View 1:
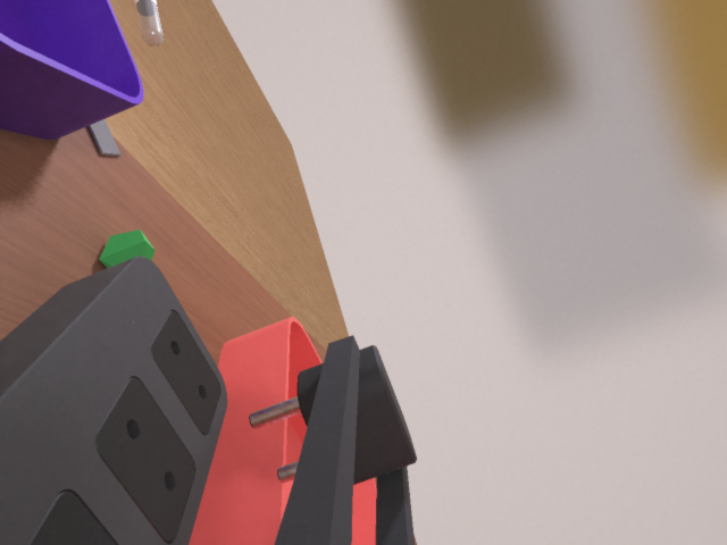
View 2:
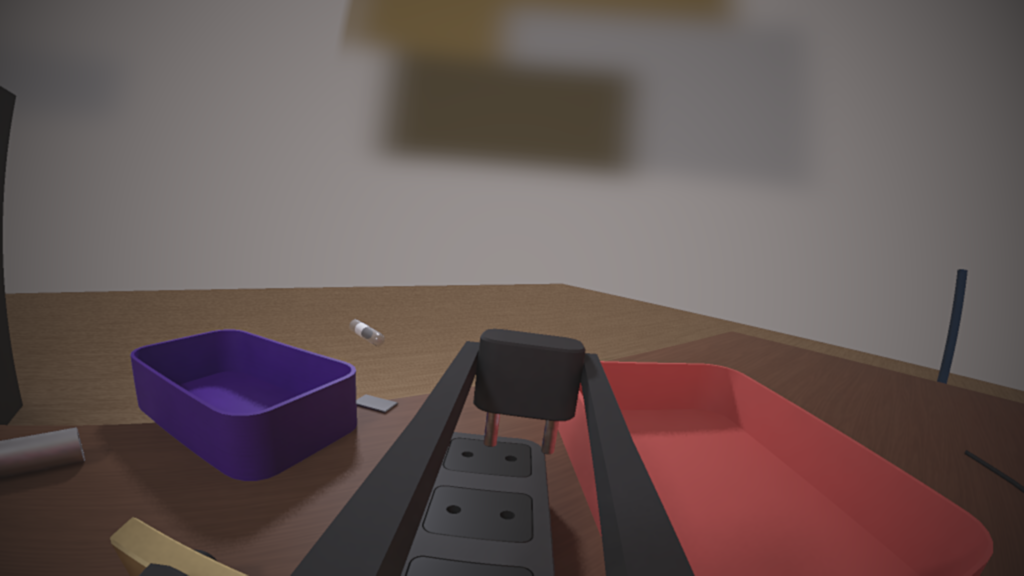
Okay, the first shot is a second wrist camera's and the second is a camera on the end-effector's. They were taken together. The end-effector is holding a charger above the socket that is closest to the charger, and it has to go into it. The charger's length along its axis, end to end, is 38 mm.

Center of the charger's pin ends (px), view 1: (265, 449)
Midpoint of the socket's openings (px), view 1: (152, 456)
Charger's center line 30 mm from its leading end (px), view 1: (370, 411)
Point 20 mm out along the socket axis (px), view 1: (220, 430)
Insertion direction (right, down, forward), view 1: [-0.93, 0.36, 0.08]
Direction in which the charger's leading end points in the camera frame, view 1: [-0.94, 0.35, 0.02]
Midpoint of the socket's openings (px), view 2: (480, 512)
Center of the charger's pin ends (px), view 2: (518, 448)
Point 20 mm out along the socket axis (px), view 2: (483, 466)
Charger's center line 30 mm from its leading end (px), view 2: (530, 362)
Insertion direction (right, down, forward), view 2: [-0.08, 0.99, 0.14]
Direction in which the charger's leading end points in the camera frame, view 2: [-0.12, 0.99, 0.09]
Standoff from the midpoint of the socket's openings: 28 mm
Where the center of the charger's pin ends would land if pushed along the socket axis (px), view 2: (511, 514)
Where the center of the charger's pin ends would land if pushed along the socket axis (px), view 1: (173, 482)
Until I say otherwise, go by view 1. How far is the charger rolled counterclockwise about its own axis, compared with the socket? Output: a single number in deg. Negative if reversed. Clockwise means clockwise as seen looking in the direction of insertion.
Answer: -3
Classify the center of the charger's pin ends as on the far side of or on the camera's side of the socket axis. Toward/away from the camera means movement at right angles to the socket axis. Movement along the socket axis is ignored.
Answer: Far side
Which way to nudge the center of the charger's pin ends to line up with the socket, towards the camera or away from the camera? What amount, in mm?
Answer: Towards, 7 mm
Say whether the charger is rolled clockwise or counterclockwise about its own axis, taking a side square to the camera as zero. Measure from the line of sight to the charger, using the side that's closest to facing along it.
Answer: Counterclockwise
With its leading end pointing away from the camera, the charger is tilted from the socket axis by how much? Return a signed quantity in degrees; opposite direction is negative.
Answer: -3
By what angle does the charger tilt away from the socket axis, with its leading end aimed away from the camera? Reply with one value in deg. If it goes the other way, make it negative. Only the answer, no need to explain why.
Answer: -3
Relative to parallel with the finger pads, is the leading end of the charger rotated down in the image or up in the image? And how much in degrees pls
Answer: Up, 2°
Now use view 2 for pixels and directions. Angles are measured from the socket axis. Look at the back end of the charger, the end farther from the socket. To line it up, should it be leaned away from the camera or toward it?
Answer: Toward it
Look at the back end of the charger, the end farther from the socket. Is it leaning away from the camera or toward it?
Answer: Away
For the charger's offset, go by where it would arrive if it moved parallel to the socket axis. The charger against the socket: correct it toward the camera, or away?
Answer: toward the camera
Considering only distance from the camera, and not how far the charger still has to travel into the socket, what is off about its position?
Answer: It is too far from the camera
